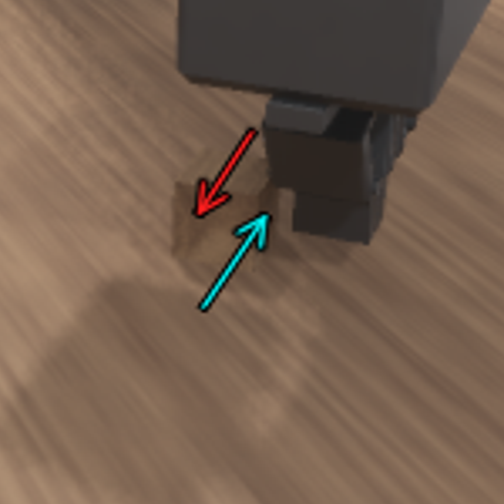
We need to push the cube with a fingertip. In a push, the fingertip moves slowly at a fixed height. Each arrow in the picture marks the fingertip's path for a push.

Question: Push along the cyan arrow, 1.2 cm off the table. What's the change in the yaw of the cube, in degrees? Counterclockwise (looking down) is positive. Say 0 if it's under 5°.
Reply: 26
